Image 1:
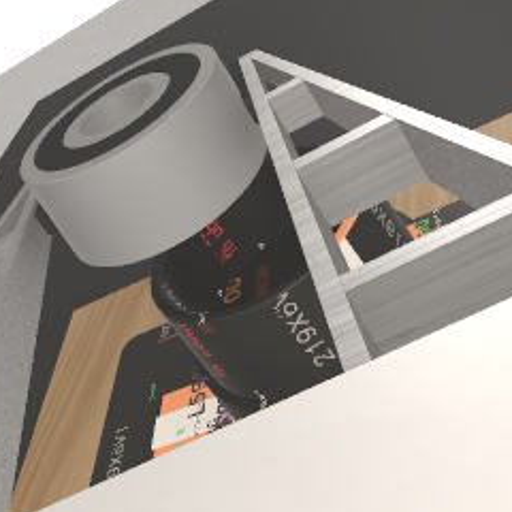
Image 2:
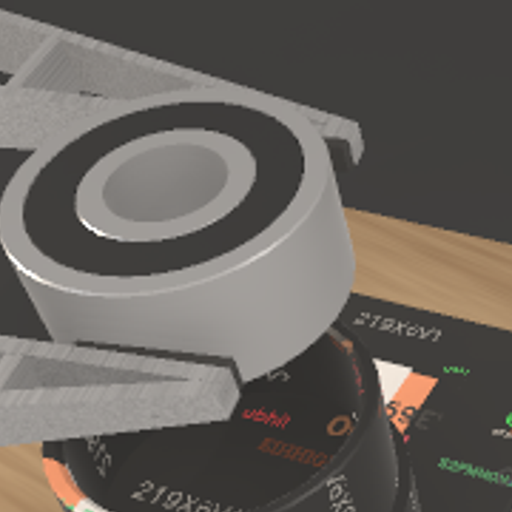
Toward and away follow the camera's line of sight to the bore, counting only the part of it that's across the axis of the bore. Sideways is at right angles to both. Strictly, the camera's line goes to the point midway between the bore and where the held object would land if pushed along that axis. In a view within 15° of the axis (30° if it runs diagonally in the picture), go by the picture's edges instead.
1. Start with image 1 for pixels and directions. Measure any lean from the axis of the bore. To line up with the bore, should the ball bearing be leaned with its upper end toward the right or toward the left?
Its upper end should be leaned toward the left.

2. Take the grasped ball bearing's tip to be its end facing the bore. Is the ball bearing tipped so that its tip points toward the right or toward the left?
Its tip points toward the left.

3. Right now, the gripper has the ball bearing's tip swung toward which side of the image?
Left

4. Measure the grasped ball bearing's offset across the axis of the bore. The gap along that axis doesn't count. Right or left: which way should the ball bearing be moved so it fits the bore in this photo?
right

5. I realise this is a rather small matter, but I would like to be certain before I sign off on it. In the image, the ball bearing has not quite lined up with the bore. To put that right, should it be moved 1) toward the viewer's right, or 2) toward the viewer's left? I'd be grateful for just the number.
1
